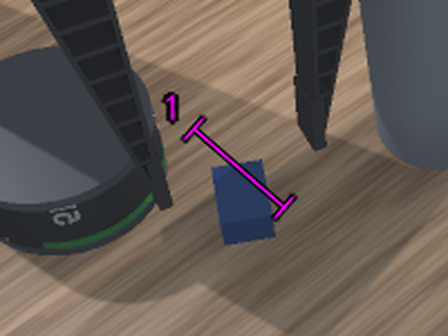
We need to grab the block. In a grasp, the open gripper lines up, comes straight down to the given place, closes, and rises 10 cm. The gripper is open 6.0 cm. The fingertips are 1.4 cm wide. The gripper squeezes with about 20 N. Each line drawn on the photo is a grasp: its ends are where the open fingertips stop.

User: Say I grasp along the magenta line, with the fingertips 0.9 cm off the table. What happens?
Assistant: A finger hits the block on the way in.
